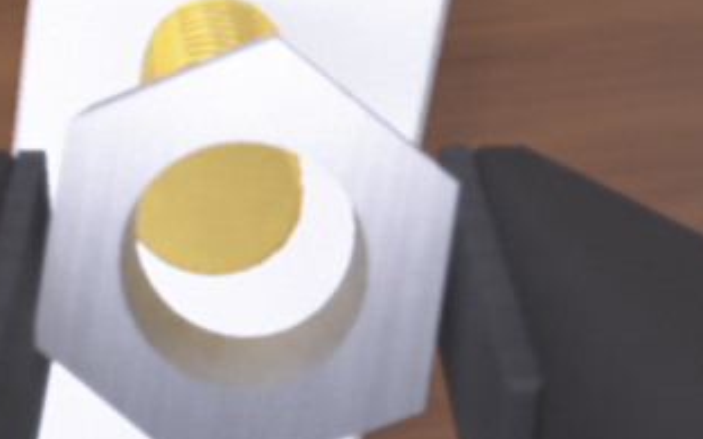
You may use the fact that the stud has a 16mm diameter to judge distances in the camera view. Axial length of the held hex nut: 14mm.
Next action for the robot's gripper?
Tilt the held hex nut's tail end 16° away from the viewer, pivoting on its leading end. Move the held hex nut 2.6 mm to the left and 3.1 mm away from the viewer. Then slide it straight on.
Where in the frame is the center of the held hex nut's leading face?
(244, 227)
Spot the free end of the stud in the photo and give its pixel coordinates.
(211, 197)
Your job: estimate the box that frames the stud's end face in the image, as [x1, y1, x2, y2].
[125, 117, 297, 274]
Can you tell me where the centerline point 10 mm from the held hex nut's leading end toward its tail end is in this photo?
(243, 253)
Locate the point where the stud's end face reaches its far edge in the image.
(211, 274)
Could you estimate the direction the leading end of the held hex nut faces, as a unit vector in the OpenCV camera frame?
[0.08, 0.00, 1.00]
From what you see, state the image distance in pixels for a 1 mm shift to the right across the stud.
11.9
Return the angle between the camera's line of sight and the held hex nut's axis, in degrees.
10
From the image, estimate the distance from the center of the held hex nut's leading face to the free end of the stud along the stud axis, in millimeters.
11.7
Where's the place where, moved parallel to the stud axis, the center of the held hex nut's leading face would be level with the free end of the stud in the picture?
(242, 163)
